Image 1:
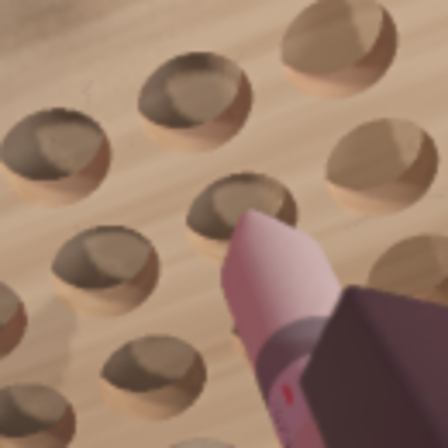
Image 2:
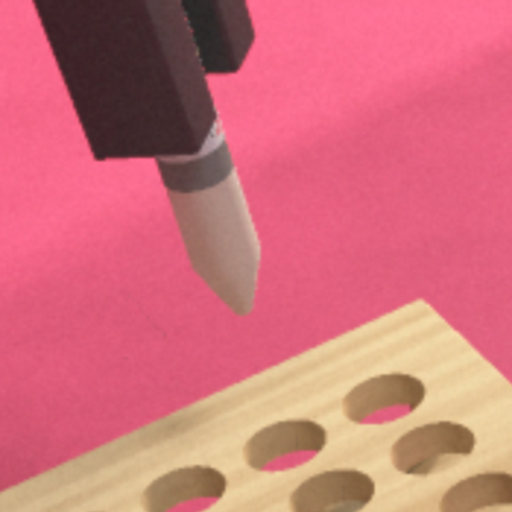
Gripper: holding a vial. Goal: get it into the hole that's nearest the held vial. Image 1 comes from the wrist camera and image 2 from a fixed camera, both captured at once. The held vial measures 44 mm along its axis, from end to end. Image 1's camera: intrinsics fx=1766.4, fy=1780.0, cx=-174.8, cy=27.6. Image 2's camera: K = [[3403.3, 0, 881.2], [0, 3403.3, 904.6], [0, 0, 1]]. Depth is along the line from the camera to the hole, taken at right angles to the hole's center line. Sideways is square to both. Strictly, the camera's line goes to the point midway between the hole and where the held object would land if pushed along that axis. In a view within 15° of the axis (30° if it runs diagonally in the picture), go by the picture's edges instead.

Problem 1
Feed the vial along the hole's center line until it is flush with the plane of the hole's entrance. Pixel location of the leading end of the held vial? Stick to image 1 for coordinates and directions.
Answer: (199, 104)
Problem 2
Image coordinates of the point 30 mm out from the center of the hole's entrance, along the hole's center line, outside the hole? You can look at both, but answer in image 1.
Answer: (264, 263)
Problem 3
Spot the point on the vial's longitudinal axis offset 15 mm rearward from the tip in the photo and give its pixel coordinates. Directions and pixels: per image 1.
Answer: (291, 315)
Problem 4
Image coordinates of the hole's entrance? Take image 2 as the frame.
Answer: (284, 445)
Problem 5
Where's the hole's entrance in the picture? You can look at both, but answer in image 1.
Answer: (194, 103)
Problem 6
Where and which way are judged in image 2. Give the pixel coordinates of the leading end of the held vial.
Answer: (243, 310)
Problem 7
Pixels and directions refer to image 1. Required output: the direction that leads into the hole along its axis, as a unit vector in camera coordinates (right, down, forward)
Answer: [-0.02, -0.44, 0.90]
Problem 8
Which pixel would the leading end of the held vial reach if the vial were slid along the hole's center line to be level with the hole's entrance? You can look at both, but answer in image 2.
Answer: (288, 445)
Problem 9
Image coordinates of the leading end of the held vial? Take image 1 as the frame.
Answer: (250, 221)
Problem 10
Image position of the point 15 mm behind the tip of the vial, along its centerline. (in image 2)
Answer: (212, 216)
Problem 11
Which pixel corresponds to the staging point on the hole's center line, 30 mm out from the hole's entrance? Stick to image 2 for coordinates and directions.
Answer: (225, 265)
